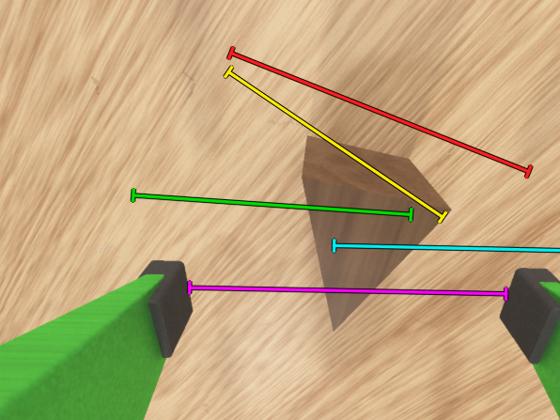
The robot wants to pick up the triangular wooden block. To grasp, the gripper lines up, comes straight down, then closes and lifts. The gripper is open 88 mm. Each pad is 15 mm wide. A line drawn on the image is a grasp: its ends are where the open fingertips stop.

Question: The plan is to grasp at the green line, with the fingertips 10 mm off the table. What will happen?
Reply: It's held firmly, and lifts cleanly.
